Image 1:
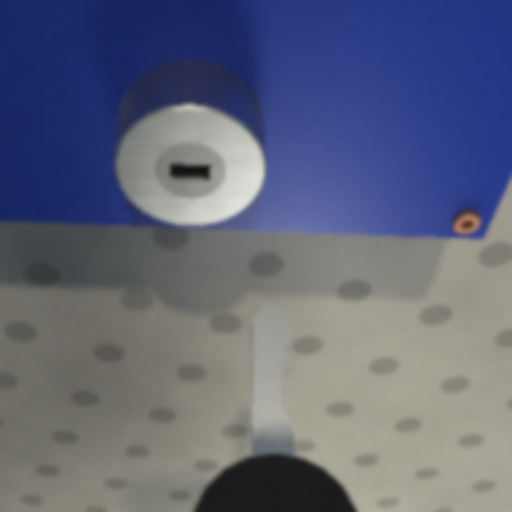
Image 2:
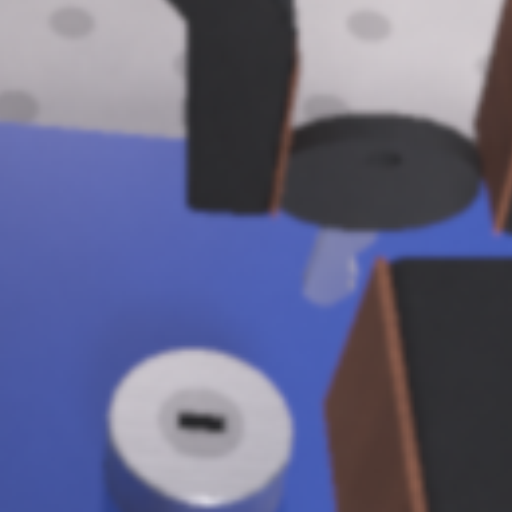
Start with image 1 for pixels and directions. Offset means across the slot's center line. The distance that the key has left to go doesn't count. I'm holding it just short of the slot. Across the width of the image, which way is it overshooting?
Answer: To the right.
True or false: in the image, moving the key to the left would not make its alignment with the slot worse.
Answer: True
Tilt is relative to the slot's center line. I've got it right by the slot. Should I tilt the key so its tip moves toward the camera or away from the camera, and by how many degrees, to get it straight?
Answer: Tip away from the camera, 16°
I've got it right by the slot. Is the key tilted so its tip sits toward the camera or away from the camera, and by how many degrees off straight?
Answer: Tip toward the camera, 16°
